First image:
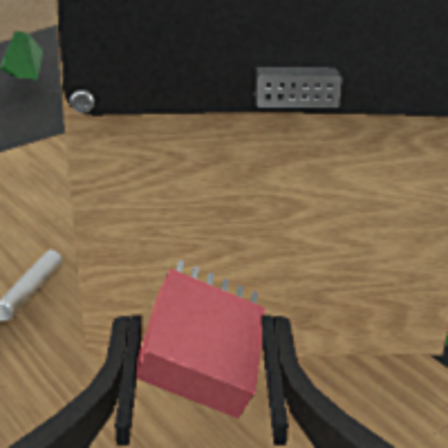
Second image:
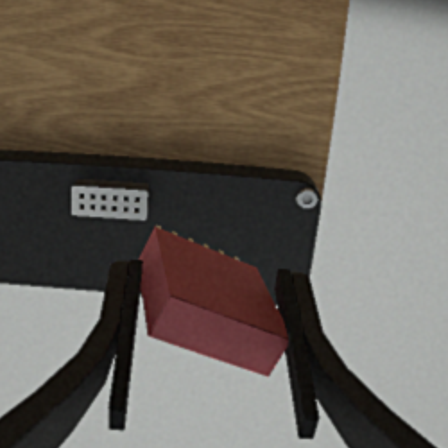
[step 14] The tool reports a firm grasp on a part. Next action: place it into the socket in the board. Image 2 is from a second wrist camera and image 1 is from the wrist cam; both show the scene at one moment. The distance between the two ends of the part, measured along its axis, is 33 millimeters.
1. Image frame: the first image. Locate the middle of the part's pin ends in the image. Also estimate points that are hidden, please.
(214, 284)
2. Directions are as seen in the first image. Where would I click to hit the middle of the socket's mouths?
(299, 91)
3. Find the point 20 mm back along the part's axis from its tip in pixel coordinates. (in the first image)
(202, 341)
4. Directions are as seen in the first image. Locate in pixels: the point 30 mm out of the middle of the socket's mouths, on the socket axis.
(315, 134)
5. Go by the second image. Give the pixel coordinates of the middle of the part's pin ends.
(193, 251)
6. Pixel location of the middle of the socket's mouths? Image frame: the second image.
(109, 203)
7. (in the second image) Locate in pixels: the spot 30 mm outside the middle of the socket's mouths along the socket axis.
(92, 241)
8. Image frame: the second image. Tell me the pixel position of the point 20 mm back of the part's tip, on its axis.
(208, 298)
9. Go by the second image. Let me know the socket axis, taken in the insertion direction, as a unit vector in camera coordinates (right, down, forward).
[0.02, -0.46, 0.89]
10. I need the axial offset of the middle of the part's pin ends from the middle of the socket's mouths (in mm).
70
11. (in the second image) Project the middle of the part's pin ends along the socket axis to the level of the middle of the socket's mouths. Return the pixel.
(200, 154)
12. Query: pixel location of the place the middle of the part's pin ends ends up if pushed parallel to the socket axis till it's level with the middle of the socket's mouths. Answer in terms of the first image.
(203, 148)
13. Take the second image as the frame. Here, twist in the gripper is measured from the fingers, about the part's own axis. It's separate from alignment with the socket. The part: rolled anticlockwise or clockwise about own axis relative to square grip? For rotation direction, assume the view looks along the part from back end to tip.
clockwise
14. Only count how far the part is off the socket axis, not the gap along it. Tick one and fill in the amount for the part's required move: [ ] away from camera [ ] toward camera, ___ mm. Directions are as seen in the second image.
Away from camera, 23 mm
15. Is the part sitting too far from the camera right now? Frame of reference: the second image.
No
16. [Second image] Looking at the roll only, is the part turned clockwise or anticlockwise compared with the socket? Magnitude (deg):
22.2 degrees clockwise
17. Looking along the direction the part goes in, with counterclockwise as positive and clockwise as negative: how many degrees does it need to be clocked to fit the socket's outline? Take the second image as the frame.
22.2°
